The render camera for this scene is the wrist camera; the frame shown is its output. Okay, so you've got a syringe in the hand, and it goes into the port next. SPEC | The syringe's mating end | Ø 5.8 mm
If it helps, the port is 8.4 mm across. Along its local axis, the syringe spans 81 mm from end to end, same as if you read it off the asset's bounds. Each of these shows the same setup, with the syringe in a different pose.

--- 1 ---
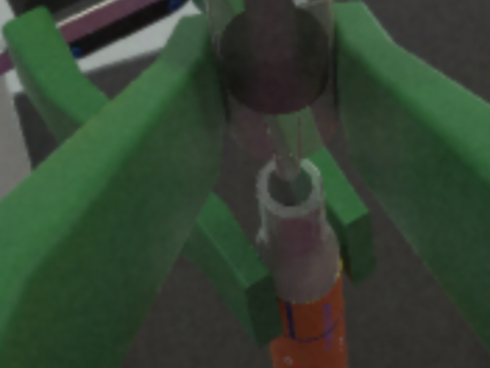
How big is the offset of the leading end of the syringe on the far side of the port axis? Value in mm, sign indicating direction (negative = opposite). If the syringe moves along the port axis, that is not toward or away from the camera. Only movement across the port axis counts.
0.0

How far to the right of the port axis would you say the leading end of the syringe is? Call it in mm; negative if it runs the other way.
0.0

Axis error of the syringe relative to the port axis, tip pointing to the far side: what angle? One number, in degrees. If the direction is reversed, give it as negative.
0

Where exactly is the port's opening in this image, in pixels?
[289, 184]

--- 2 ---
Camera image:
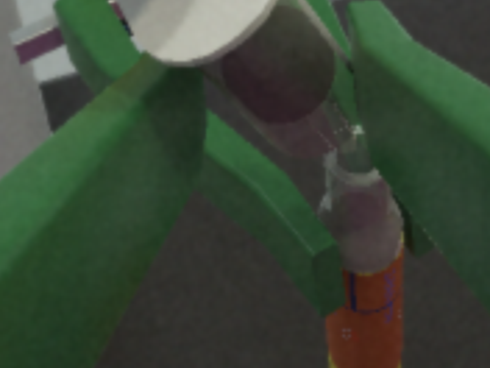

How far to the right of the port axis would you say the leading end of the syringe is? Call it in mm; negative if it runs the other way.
-2.2

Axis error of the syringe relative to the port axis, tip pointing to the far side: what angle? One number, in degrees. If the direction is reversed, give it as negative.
11

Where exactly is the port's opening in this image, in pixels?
[357, 153]

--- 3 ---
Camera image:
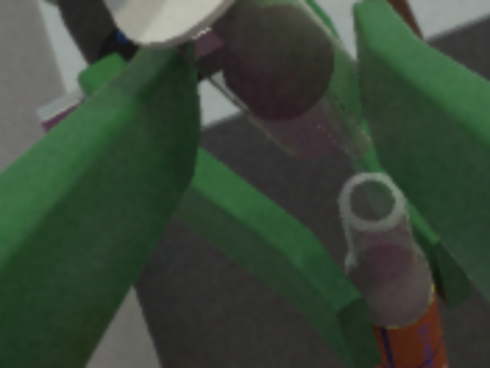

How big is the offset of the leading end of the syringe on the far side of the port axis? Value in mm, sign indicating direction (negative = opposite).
2.7

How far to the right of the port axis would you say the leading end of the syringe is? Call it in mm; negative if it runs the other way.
-0.2

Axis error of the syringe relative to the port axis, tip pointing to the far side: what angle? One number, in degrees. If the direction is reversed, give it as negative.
9

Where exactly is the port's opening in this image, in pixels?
[371, 200]

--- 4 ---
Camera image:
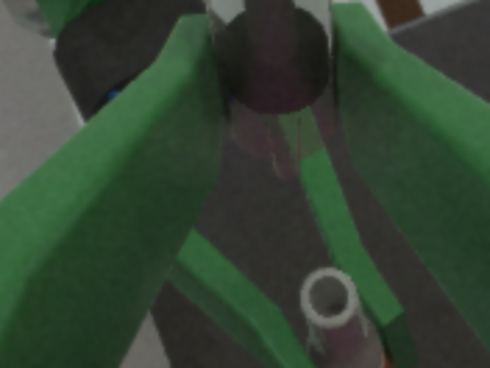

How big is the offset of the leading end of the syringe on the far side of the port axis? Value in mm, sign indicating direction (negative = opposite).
-1.1

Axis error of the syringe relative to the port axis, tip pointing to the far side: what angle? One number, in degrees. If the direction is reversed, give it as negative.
2

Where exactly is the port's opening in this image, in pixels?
[328, 296]

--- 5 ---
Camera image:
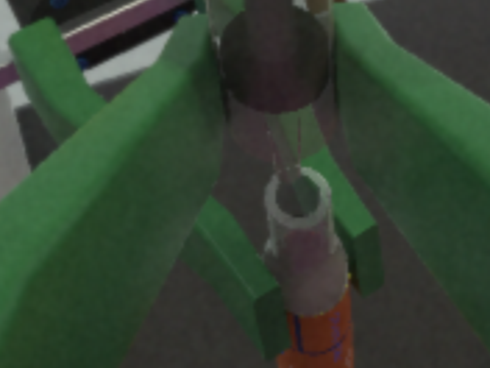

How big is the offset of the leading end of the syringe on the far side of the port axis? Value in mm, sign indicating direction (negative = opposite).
0.5

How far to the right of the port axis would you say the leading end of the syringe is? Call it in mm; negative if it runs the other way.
-1.3

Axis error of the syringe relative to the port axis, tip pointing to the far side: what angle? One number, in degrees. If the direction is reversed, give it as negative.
0

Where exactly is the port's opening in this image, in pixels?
[297, 195]
